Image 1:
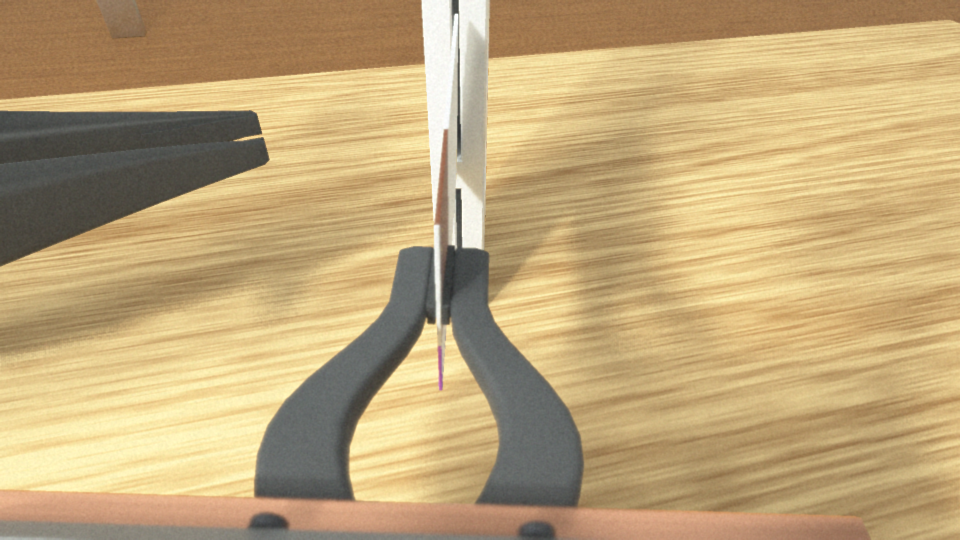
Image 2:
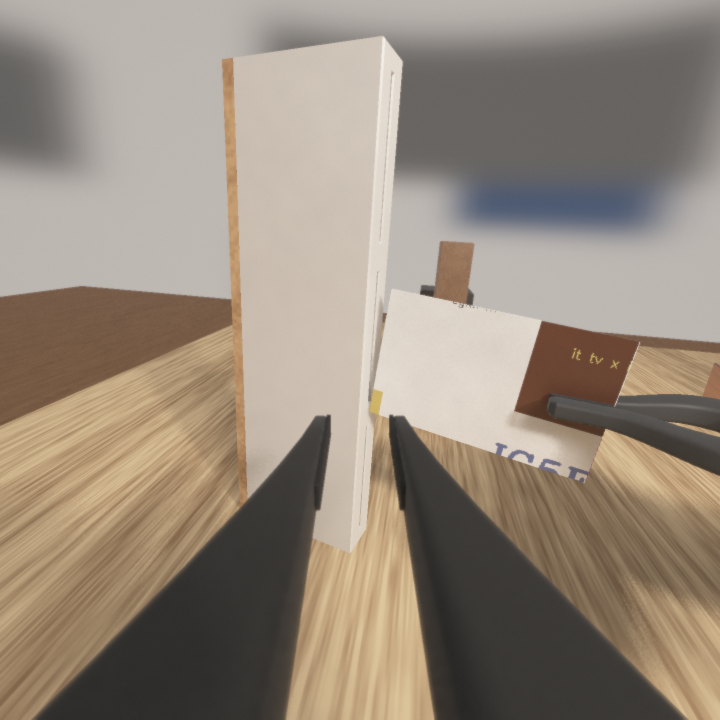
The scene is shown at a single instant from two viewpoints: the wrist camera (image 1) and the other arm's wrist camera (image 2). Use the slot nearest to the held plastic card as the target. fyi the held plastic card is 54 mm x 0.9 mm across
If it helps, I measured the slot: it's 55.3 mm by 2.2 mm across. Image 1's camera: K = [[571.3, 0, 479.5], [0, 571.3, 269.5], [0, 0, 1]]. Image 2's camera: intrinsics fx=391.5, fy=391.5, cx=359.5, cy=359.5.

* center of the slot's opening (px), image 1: [456, 82]
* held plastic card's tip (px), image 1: [455, 101]
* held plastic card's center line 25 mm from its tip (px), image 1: [452, 149]
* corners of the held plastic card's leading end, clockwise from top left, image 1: [454, 18], [458, 18], [456, 168], [454, 168]
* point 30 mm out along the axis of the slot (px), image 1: [450, 129]
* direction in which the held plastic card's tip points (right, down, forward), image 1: [0.01, -0.73, 0.68]
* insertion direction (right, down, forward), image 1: [0.03, -0.67, 0.74]
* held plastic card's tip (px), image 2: [379, 353]
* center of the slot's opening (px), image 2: [373, 340]
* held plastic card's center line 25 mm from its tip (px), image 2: [438, 369]
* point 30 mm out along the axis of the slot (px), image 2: [444, 352]
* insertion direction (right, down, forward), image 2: [-0.91, -0.18, 0.38]
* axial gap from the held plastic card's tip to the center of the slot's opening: 3.2 mm
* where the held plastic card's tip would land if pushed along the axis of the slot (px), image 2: [372, 351]
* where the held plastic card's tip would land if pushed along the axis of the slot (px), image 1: [456, 97]
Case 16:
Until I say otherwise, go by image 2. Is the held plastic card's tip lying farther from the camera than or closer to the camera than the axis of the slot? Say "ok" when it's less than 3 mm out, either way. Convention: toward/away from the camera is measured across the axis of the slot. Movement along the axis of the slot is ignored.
ok
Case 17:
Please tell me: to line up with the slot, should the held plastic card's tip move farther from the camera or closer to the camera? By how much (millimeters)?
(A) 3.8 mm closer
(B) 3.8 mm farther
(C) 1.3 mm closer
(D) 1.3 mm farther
C
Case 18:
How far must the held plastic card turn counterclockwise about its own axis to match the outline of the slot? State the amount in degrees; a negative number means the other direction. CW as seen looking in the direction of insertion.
2
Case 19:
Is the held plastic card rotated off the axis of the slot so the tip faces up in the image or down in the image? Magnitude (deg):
5° up
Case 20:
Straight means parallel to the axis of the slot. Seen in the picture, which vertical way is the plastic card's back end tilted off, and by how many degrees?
Down, 5°
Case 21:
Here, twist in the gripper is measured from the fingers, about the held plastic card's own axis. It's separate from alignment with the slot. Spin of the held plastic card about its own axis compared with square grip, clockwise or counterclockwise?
clockwise
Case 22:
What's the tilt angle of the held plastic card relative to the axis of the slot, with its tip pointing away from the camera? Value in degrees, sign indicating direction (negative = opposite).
-2
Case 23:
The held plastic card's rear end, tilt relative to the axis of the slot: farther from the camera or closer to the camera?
farther
